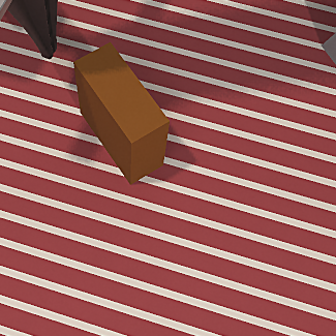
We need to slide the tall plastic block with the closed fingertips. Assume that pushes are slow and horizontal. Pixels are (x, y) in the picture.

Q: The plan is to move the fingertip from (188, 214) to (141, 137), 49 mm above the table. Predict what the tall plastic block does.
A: It slides along with almost no turn.

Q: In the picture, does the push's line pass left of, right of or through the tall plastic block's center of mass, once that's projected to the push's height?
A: Through it

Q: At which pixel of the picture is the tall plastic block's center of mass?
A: (120, 116)

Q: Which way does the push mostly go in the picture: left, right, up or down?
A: up
